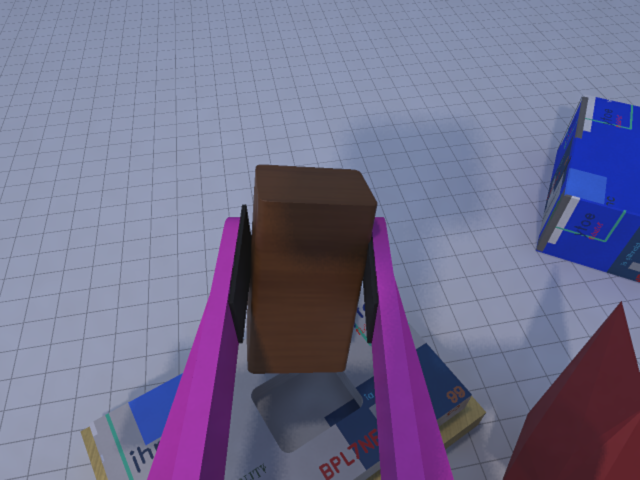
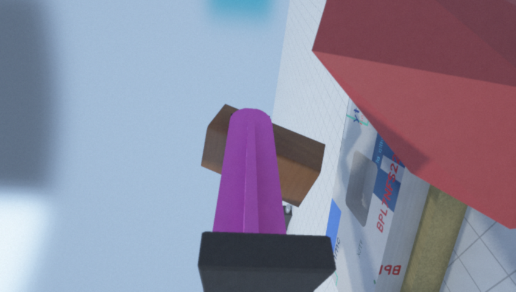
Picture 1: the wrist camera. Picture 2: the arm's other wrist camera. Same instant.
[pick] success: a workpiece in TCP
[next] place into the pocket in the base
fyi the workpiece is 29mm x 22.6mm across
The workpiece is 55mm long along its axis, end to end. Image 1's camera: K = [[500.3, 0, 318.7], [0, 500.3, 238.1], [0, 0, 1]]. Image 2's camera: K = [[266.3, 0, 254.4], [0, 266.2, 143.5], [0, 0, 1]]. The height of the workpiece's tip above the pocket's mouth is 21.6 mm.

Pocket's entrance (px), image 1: (306, 397)
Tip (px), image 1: (294, 346)
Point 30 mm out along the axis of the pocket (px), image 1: (304, 354)
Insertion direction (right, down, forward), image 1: [0.00, 0.65, 0.76]
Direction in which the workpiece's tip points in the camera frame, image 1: [-0.12, 0.86, 0.49]
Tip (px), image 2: (311, 176)
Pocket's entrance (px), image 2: (359, 186)
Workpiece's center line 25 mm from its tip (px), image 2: (266, 157)
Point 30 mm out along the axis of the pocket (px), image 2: (298, 183)
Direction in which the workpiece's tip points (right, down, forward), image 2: [0.92, 0.38, -0.07]
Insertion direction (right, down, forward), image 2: [1.00, 0.06, 0.07]
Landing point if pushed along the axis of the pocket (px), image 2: (353, 178)
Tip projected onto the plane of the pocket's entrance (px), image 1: (296, 377)

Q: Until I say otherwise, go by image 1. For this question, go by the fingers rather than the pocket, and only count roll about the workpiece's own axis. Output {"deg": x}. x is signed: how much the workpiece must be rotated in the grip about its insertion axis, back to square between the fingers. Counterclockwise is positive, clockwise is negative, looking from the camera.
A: {"deg": -8}

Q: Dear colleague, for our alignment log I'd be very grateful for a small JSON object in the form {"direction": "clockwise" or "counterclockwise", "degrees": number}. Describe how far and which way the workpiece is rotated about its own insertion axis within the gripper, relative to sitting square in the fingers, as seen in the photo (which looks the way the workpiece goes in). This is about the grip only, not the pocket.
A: {"direction": "counterclockwise", "degrees": 8}

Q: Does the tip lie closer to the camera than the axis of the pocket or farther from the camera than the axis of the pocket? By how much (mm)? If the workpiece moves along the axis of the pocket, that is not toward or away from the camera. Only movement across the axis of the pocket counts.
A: 7.4 mm farther

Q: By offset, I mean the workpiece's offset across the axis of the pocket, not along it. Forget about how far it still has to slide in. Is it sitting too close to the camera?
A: No

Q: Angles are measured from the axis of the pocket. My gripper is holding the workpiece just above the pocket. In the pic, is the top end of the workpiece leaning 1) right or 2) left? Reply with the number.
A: 1

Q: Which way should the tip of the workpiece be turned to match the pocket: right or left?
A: Right

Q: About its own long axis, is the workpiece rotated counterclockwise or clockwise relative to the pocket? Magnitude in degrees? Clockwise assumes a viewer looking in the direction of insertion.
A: 26° clockwise

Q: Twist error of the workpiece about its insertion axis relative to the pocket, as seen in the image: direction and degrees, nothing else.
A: clockwise 26°

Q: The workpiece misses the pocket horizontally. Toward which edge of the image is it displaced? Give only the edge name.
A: left

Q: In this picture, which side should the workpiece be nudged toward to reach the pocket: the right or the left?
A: It should be nudged toward the right.

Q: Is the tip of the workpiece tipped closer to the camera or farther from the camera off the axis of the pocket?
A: Closer

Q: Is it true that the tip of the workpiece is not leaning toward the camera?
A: No

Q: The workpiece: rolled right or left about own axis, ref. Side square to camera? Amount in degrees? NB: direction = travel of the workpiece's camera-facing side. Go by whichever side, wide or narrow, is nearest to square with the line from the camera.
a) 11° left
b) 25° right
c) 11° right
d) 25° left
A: c
